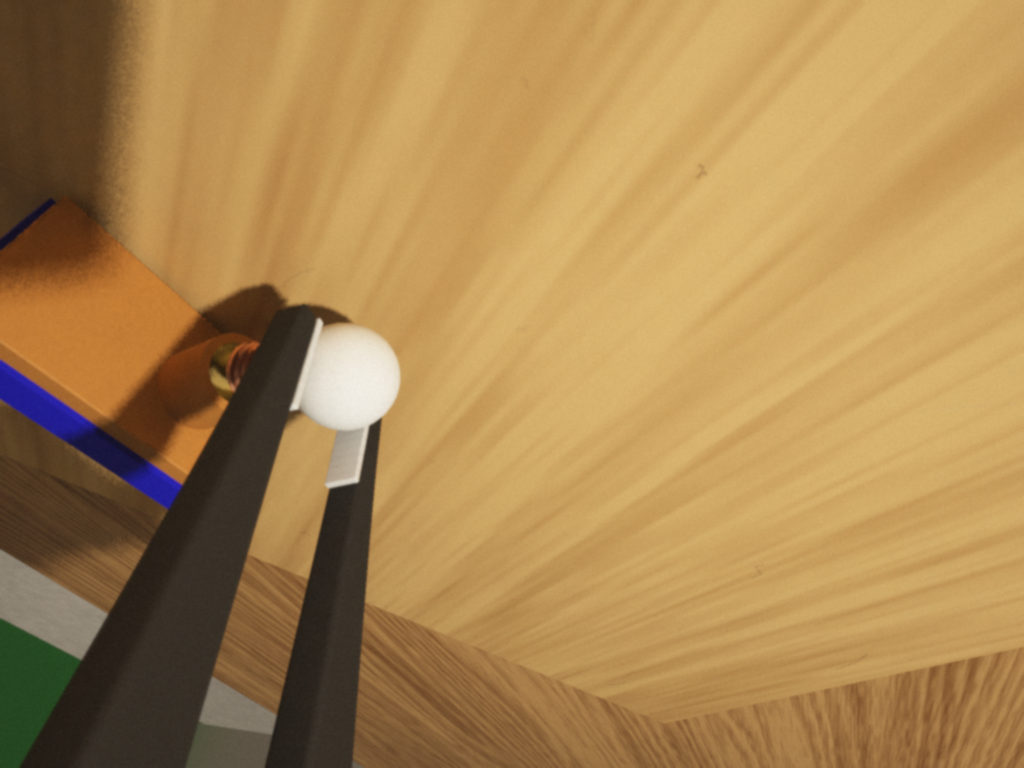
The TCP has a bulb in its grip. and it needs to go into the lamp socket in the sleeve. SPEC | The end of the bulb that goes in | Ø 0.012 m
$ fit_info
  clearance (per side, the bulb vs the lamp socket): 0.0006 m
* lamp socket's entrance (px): (239, 374)
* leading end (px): (249, 370)
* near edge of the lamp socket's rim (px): (212, 384)
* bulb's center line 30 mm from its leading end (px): (368, 378)
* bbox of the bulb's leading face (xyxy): [225, 342, 271, 399]
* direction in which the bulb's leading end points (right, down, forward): [-0.89, -0.05, 0.45]
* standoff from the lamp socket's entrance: 2.9 mm
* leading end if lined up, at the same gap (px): (248, 371)
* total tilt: 17°
